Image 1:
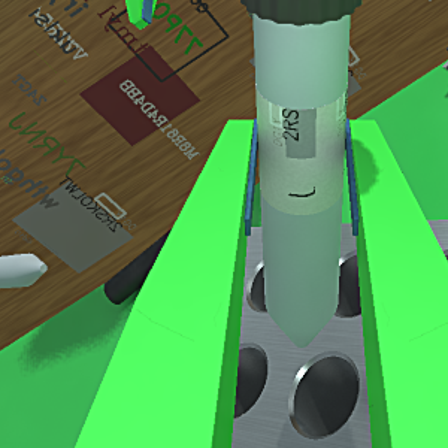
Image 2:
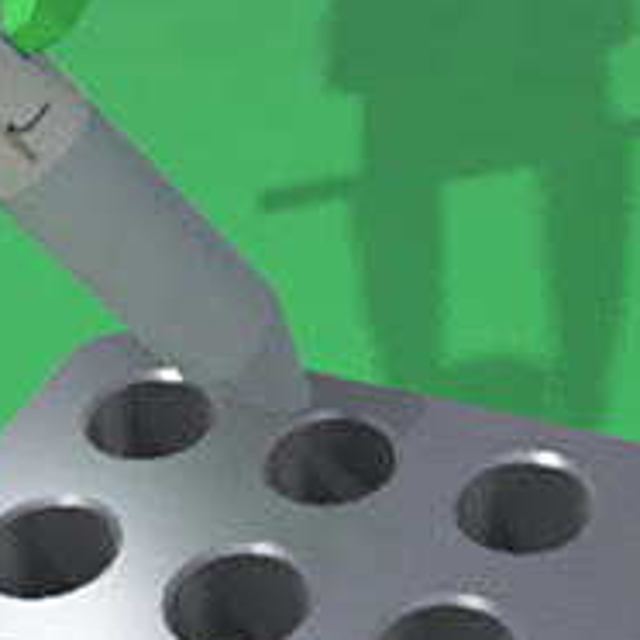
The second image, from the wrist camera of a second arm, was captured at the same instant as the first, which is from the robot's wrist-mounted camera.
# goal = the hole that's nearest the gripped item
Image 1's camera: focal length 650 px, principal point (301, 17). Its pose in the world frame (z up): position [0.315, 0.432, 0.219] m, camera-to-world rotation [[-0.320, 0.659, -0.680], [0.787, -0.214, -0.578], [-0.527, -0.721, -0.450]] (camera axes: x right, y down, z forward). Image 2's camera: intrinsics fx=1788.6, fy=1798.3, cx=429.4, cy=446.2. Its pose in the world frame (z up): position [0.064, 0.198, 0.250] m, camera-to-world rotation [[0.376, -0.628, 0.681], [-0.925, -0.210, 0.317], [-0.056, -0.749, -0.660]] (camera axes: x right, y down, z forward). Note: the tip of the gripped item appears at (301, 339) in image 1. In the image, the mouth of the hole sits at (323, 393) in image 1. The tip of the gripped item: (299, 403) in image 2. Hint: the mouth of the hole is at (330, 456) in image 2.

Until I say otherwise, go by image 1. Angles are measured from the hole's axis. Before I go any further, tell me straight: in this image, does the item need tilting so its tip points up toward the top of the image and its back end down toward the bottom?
Yes
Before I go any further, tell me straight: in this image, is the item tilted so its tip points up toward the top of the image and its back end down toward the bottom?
No
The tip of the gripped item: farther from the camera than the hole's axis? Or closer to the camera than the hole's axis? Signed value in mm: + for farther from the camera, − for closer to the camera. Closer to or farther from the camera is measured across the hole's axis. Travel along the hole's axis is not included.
+2.5
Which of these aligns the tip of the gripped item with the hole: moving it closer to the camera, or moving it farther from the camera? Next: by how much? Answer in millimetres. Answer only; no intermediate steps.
closer, 2.5 mm
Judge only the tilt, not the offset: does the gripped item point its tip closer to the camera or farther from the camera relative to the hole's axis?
farther
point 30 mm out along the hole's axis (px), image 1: (265, 340)
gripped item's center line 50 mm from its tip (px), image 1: (301, 210)
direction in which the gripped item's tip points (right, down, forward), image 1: [0.00, 0.87, 0.49]
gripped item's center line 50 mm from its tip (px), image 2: (79, 187)
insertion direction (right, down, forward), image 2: [0.06, 0.75, 0.66]
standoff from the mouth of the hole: 16.8 mm
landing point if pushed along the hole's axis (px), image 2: (310, 482)
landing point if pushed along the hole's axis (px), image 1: (331, 368)
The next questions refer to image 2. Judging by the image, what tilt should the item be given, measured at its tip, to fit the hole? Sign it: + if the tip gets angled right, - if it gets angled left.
-32°
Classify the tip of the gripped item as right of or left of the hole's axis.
left
